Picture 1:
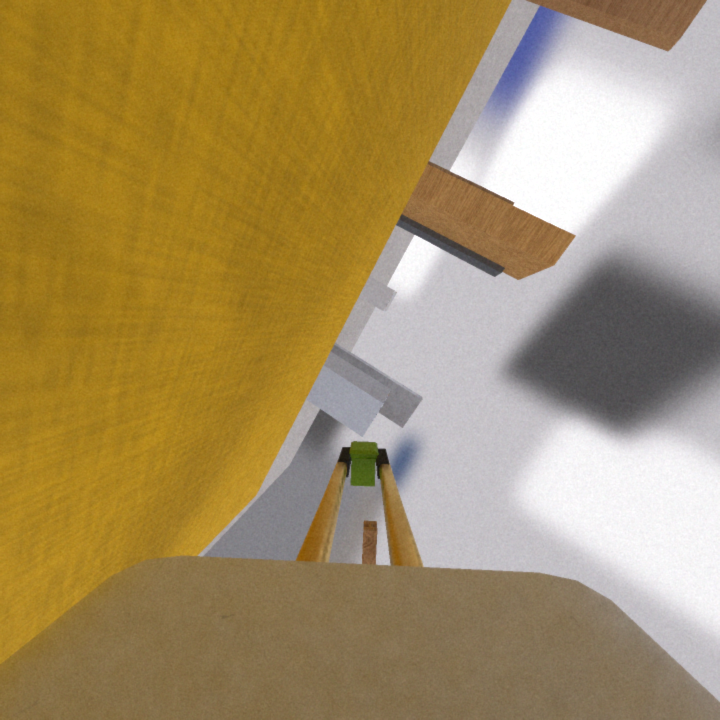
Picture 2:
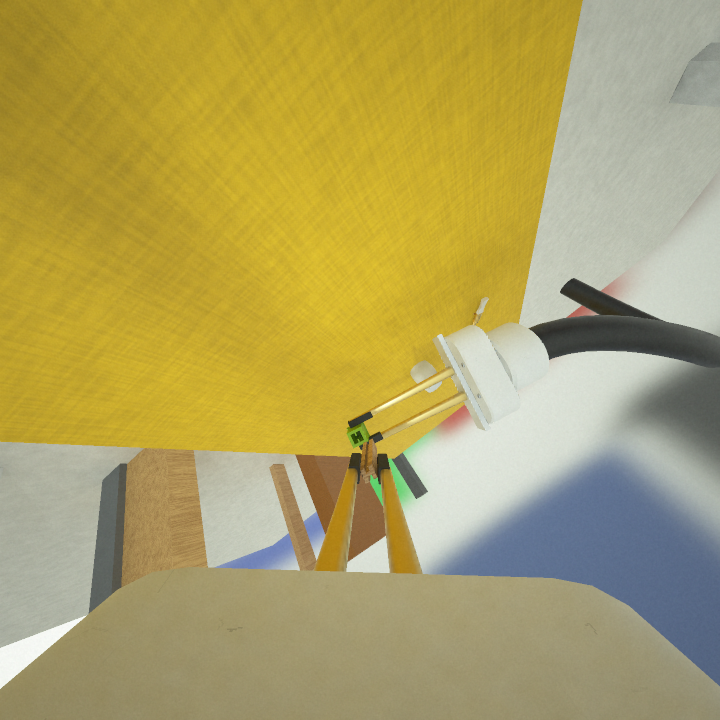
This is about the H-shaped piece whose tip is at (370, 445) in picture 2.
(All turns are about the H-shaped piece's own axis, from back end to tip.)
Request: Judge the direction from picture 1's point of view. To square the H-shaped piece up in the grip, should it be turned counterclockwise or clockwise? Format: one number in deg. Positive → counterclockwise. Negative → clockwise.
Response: 27
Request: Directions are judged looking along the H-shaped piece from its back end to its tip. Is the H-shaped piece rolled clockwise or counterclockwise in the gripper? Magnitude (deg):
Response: 27° counterclockwise
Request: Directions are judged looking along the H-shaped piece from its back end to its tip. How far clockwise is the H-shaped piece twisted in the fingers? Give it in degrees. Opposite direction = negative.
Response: -27
